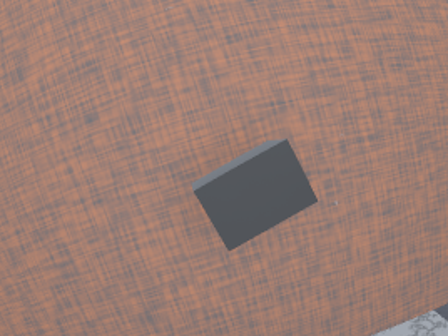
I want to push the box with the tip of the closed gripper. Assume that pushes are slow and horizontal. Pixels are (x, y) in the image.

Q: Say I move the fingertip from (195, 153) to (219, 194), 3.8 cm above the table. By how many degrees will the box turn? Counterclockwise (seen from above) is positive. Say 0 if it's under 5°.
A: 22
